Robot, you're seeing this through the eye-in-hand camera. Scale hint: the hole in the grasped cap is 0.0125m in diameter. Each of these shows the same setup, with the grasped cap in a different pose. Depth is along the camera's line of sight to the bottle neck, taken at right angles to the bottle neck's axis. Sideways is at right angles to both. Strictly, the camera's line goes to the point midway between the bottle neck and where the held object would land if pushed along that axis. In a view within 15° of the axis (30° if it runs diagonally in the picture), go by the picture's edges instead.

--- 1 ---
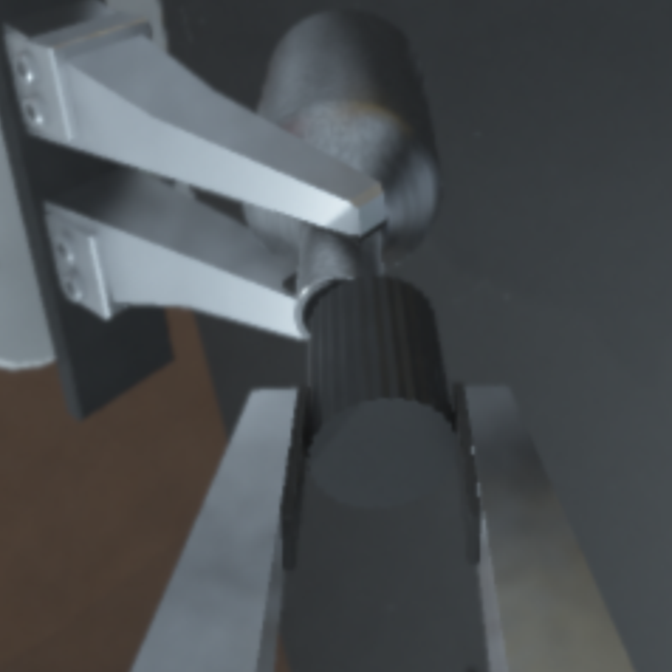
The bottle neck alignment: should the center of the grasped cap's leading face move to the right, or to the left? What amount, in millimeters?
Left, 4.3 mm
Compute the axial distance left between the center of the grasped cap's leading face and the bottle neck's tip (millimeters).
1.6 mm

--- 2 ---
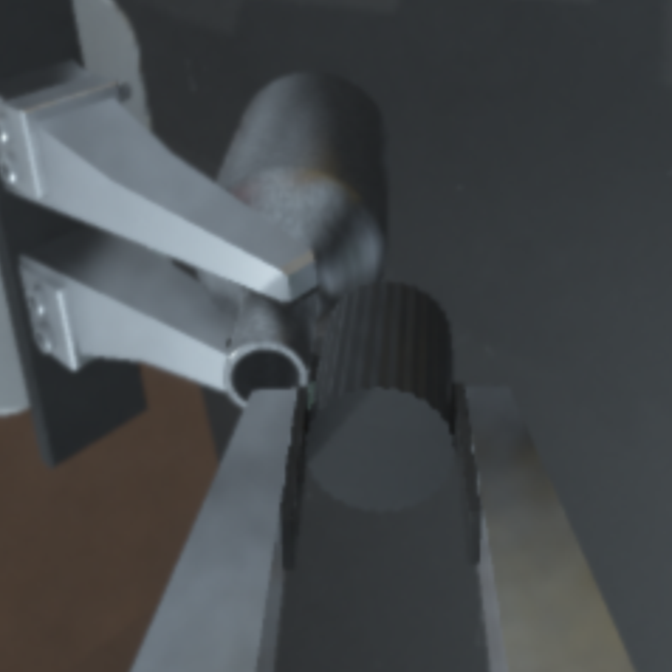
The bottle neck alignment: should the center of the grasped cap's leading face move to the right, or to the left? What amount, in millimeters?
Left, 15.5 mm
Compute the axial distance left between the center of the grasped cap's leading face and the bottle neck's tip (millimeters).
4.5 mm

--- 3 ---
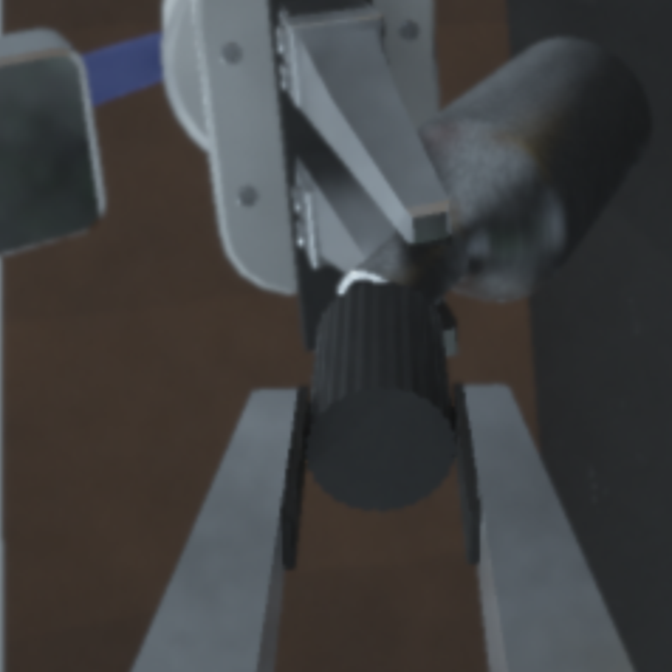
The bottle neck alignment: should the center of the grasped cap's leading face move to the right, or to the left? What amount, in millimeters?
Left, 3.1 mm
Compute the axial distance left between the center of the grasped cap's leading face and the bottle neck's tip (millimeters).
5.3 mm

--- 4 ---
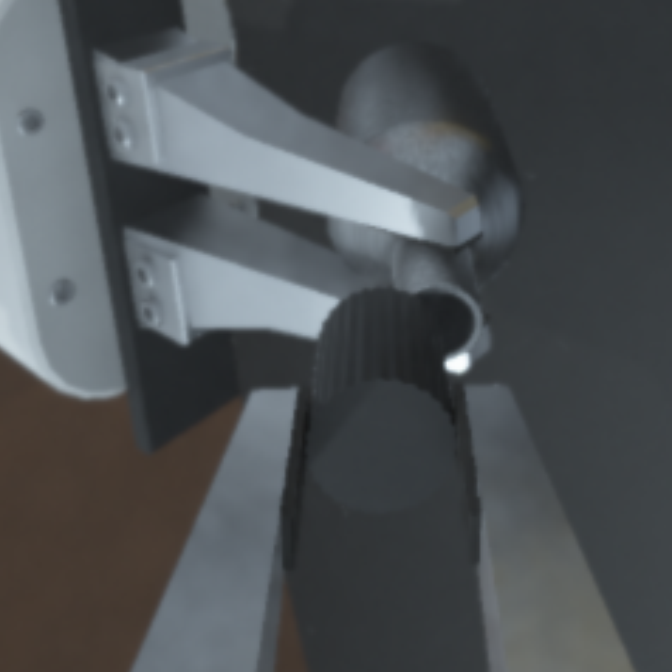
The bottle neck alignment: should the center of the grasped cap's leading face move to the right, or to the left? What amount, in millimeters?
Right, 7.7 mm
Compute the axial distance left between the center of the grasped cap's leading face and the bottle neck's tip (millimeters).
1.9 mm

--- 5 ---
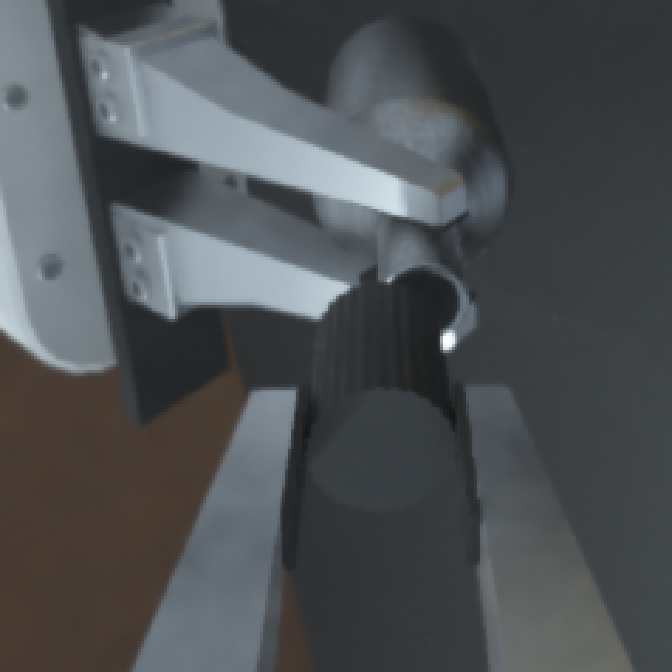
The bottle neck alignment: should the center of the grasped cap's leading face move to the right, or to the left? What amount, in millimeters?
Right, 5.9 mm
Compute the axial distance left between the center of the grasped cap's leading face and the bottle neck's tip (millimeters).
1.7 mm

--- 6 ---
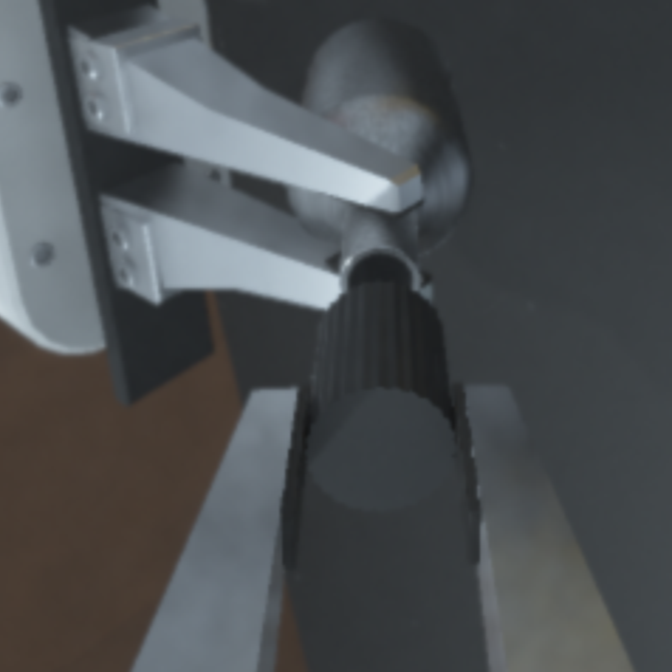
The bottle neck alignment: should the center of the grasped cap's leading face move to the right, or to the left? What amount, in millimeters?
0.0 mm
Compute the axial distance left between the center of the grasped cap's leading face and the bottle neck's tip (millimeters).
11.8 mm

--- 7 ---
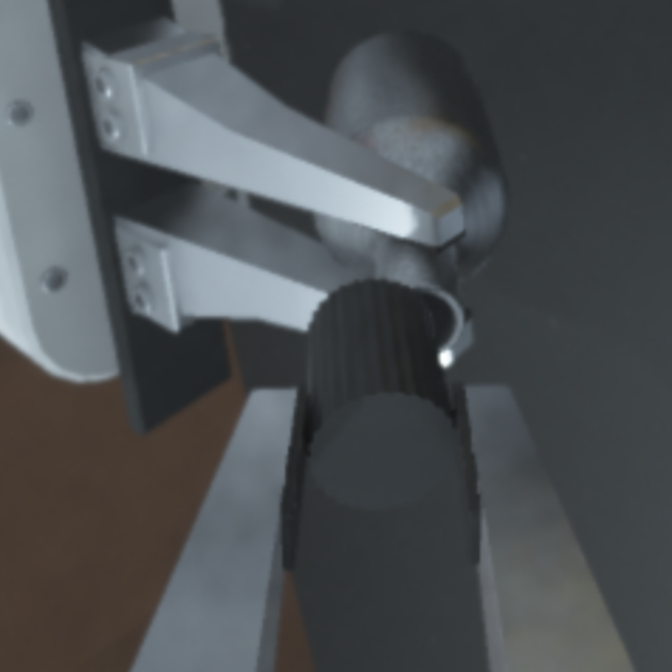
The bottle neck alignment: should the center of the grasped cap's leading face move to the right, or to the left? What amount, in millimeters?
Right, 6.5 mm
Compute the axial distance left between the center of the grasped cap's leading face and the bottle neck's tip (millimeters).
3.2 mm

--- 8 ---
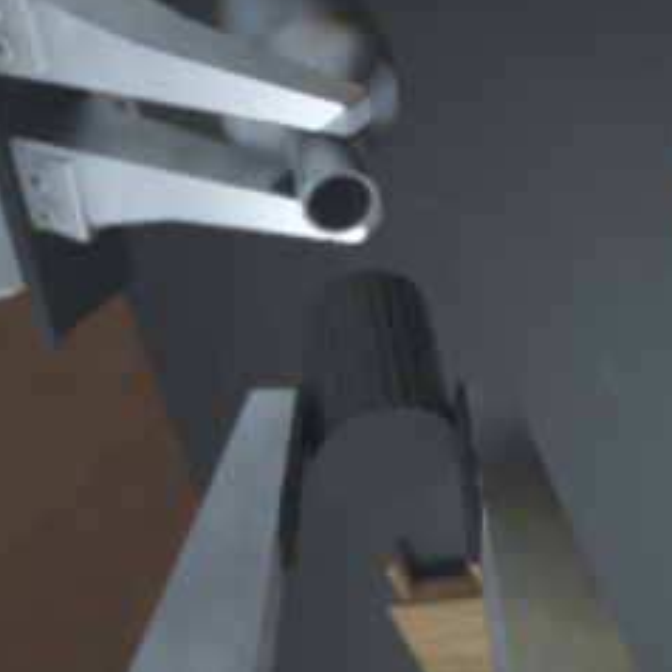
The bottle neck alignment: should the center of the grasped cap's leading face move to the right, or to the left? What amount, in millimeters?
Right, 0.8 mm
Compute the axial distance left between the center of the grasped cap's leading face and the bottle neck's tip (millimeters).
20.3 mm
